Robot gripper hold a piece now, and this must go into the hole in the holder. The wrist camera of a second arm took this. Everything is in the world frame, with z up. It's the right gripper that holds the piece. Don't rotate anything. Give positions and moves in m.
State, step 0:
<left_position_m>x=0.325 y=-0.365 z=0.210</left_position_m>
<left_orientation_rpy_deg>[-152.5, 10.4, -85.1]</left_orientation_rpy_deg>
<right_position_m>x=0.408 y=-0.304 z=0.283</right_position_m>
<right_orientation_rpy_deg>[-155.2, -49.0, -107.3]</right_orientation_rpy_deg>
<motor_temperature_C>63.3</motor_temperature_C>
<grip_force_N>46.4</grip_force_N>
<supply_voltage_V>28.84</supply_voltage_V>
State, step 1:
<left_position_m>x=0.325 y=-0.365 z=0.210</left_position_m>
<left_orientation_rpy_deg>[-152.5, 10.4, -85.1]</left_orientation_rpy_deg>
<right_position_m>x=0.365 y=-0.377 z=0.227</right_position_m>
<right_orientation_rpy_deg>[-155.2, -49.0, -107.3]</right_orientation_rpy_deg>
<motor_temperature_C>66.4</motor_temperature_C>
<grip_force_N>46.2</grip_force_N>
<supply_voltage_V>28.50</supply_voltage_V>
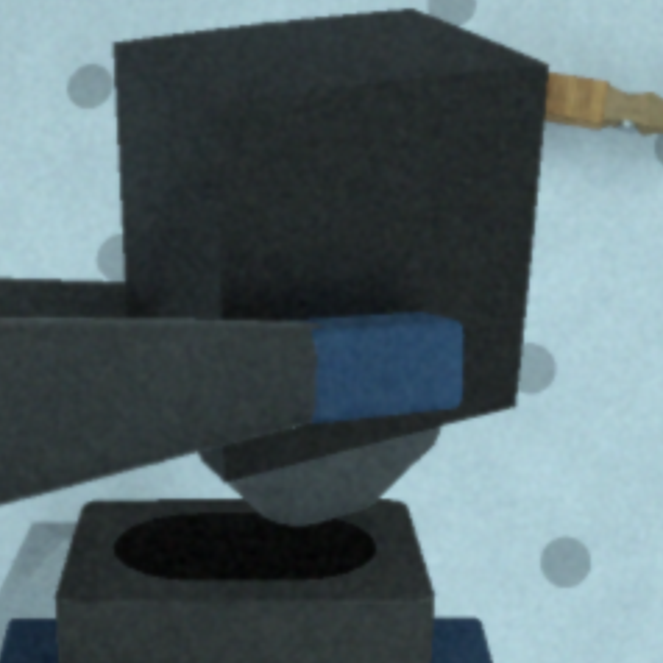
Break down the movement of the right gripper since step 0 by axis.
x=-0.043 y=-0.073 z=-0.056
